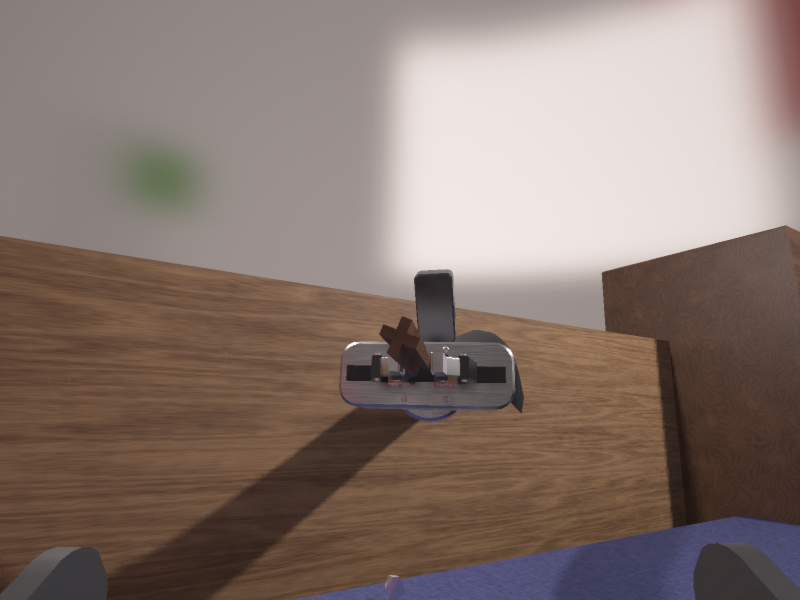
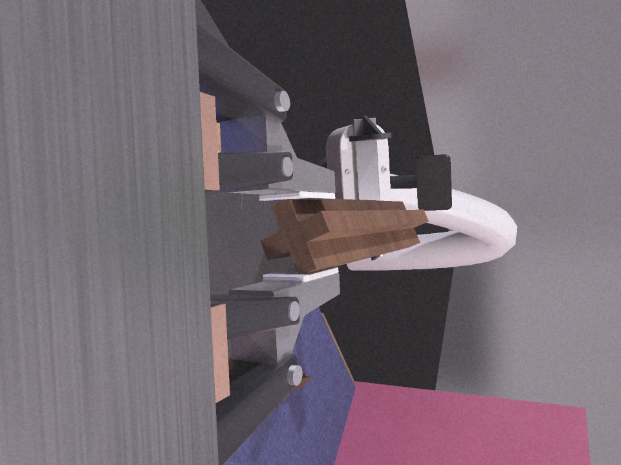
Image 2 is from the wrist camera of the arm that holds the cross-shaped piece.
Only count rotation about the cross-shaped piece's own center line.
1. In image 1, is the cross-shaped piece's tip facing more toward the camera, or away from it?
toward
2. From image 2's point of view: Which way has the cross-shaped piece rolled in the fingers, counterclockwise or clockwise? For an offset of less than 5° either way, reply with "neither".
counterclockwise
